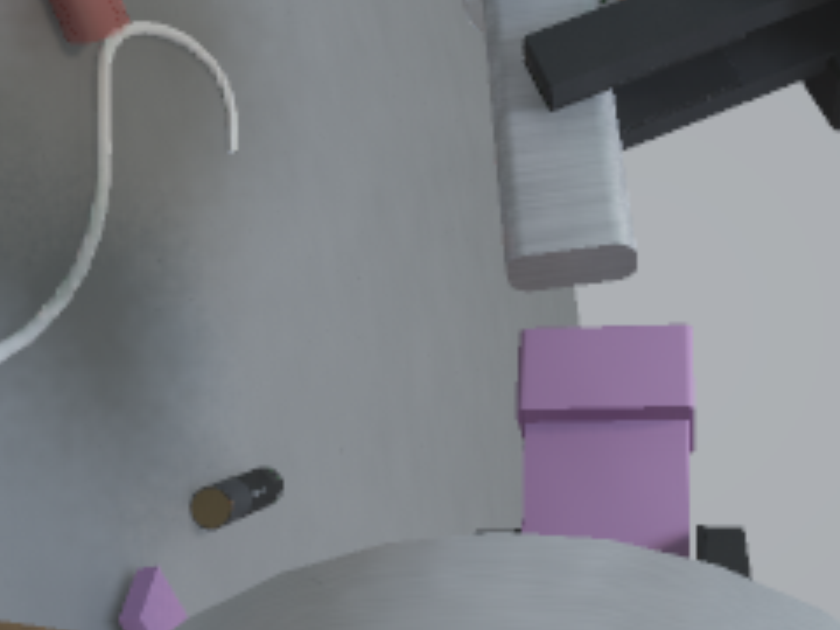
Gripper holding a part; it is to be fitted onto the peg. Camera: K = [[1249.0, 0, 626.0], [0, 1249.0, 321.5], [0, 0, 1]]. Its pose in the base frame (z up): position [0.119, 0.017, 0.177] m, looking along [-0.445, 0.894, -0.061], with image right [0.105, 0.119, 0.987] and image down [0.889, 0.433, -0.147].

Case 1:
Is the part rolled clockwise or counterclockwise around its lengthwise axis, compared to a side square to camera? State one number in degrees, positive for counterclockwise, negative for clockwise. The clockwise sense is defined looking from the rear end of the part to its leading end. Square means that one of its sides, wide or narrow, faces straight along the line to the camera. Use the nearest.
4
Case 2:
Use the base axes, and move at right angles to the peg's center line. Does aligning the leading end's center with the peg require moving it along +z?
no
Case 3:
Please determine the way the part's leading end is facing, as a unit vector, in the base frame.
[-0.99, 0.08, 0.10]
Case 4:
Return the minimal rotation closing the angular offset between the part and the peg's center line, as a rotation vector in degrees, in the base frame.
[0, -7, 3]
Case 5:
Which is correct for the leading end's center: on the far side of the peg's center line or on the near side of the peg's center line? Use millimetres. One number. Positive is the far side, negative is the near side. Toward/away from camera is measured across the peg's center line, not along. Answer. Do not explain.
-0.8
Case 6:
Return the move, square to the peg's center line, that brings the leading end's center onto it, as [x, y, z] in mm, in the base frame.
[0.1, 0.5, -3.7]
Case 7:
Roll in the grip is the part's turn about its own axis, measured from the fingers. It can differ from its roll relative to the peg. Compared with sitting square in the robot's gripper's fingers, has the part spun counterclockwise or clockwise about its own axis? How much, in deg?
0°
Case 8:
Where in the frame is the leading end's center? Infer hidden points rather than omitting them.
(608, 351)
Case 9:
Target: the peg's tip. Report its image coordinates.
(572, 268)
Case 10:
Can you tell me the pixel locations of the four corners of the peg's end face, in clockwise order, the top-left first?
(502, 258), (635, 240), (638, 277), (511, 294)
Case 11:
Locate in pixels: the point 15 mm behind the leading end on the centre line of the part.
(607, 453)
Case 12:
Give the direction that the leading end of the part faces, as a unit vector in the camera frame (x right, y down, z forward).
[0.00, -0.86, 0.50]
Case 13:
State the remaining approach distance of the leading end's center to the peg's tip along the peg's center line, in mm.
14.1 mm
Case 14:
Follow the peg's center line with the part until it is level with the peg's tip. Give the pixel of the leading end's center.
(597, 262)
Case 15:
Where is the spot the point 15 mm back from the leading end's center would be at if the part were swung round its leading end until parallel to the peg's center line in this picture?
(622, 454)
